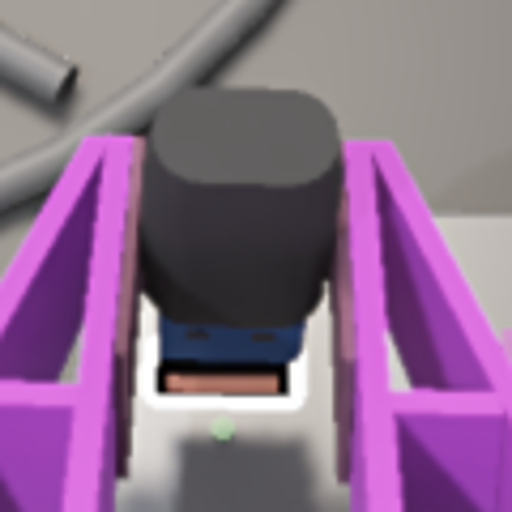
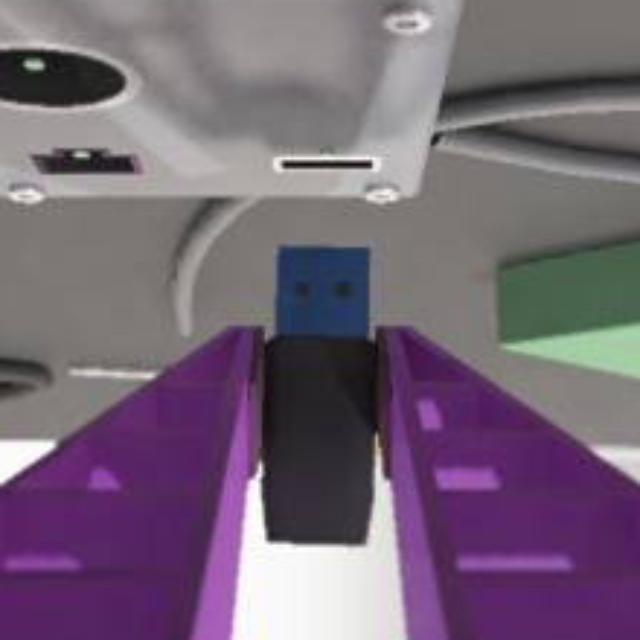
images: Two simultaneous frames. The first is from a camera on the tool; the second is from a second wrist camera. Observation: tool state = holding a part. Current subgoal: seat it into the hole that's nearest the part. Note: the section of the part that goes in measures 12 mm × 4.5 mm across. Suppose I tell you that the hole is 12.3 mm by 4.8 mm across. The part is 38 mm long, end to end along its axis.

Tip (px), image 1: (229, 335)
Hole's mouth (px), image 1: (223, 371)
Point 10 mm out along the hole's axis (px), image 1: (224, 329)
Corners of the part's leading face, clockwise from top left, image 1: (158, 307), (301, 311), (301, 363), (156, 359)
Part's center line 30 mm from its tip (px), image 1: (242, 184)
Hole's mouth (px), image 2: (327, 164)
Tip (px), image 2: (323, 250)
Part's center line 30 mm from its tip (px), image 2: (317, 481)
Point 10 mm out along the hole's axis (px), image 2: (327, 237)
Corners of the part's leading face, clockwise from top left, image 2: (277, 244), (370, 247), (369, 255), (278, 253)
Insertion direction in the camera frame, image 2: [0.00, -0.98, 0.20]
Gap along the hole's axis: 12 mm
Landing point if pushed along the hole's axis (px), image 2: (323, 161)
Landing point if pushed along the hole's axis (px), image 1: (228, 385)

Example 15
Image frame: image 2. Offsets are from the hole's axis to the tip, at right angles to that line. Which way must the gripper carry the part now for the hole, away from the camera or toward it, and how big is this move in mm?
Away from the camera, 1 mm.

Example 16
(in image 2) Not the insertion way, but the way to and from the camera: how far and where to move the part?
1 mm farther from the camera

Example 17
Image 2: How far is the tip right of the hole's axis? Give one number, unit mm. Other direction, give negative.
0

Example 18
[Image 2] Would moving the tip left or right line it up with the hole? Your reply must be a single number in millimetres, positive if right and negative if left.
0

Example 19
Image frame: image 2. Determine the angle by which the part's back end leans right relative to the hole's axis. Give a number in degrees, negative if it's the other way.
-2

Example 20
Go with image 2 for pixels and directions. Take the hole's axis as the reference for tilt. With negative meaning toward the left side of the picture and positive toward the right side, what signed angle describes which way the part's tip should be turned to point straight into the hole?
-2°

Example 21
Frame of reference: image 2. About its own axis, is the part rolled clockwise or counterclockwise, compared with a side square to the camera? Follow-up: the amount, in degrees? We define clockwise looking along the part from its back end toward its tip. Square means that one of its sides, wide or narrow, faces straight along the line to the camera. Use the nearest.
0°

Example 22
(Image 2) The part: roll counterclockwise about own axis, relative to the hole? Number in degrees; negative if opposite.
0

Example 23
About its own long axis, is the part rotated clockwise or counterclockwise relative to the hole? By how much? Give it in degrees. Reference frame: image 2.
0°
